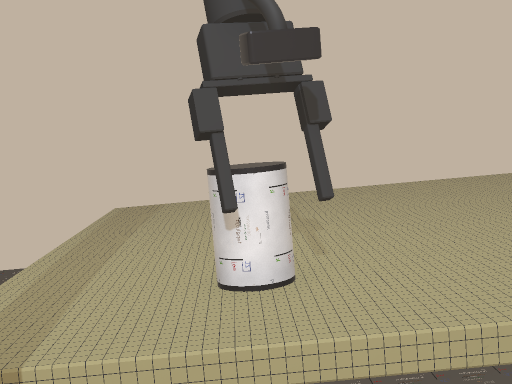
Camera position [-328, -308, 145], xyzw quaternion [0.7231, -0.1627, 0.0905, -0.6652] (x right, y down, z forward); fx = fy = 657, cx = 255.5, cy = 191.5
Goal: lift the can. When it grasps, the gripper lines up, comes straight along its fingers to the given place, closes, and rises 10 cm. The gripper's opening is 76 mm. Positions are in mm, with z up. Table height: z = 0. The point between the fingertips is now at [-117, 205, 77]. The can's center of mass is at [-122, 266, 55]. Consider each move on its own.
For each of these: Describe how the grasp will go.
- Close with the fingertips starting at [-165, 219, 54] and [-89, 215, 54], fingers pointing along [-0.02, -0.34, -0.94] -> It slips out as the fingers close.
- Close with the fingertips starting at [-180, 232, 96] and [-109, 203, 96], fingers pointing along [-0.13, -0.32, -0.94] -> The fingers miss it, and close on air.
